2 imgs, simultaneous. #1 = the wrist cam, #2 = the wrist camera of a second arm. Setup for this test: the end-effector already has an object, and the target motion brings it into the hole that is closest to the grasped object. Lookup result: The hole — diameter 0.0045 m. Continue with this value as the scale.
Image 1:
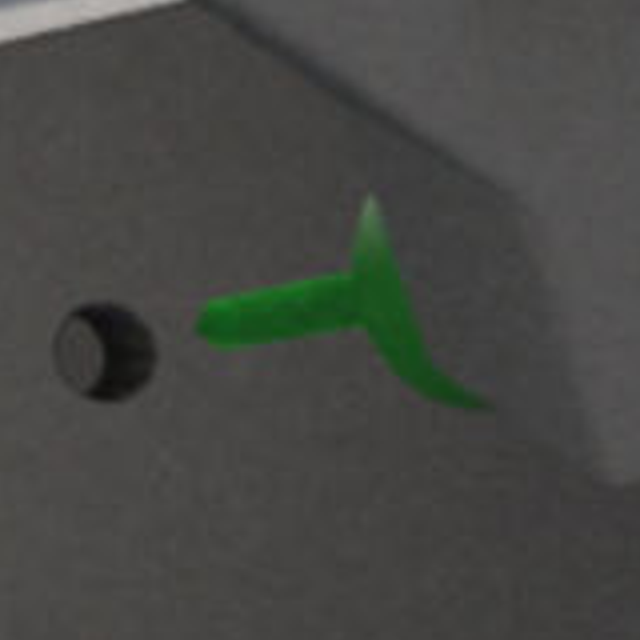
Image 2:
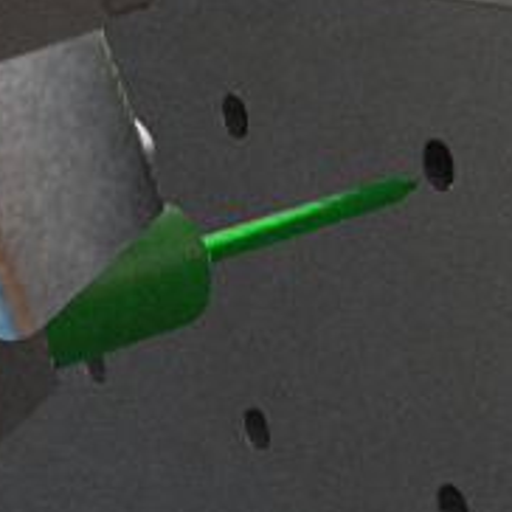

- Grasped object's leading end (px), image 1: (197, 329)
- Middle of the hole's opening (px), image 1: (106, 353)
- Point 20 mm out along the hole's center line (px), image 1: (166, 349)
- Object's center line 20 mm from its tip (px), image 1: (369, 297)
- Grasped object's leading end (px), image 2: (418, 181)
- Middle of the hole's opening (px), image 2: (437, 165)
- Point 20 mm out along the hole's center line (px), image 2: (245, 208)
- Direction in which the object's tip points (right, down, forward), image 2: [0.69, -0.30, 0.66]
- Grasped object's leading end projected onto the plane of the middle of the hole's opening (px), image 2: (464, 171)
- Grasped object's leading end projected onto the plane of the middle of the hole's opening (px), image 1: (181, 331)
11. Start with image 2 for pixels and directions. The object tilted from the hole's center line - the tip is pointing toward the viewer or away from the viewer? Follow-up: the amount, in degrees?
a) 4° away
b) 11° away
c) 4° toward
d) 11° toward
b
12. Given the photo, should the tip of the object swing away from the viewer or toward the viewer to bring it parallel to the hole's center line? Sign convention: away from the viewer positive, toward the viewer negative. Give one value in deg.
-11
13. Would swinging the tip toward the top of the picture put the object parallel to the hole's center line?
No
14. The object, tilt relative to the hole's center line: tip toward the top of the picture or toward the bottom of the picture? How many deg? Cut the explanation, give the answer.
Up, 4°
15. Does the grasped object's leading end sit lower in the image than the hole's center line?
Yes
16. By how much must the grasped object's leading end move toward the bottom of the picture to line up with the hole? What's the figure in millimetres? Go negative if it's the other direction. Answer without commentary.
-1.0
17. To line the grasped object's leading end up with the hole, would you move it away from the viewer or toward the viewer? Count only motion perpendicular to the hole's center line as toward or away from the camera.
Away
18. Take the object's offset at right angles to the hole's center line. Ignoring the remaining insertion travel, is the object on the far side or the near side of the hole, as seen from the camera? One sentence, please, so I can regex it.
It is on the near side.
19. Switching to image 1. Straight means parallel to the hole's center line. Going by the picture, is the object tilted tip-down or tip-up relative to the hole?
tip-down
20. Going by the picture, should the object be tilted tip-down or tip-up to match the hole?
tip-up
